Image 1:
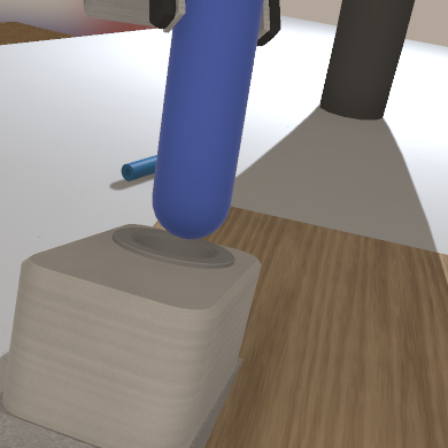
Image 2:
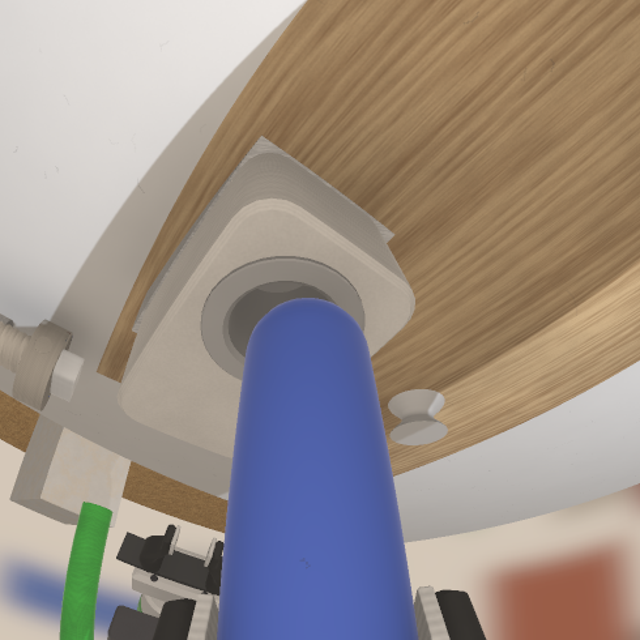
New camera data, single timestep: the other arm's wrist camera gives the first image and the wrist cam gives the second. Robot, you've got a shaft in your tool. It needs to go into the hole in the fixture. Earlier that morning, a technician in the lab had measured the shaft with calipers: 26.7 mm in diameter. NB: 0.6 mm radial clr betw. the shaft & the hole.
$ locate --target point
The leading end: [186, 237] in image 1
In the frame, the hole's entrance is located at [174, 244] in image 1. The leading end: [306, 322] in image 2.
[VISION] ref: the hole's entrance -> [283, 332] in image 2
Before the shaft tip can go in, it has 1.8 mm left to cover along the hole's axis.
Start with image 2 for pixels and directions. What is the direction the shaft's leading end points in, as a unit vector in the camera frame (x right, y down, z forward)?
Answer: [-0.03, -0.59, 0.80]

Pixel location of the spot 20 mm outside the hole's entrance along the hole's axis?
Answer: [288, 391]

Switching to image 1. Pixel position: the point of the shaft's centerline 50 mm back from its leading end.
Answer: [207, 86]

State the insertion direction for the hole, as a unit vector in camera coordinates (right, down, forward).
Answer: [-0.20, 0.94, 0.27]

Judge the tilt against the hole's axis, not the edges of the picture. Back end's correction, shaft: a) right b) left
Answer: a

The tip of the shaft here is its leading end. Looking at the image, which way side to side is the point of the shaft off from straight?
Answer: Right

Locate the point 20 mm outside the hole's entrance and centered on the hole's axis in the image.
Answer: [186, 185]

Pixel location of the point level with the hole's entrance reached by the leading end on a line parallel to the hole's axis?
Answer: [184, 242]

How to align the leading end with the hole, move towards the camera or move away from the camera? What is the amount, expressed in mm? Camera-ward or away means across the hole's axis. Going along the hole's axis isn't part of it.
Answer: Towards, 6.2 mm

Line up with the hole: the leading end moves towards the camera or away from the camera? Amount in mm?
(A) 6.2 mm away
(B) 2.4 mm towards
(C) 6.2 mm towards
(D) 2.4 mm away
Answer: C

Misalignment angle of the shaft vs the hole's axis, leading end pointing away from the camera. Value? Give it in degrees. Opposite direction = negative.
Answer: 2

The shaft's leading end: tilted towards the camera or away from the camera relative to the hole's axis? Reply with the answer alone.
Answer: Away

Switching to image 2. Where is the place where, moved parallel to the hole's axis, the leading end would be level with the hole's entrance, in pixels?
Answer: [305, 317]

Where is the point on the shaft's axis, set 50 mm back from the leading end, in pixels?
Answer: [312, 519]
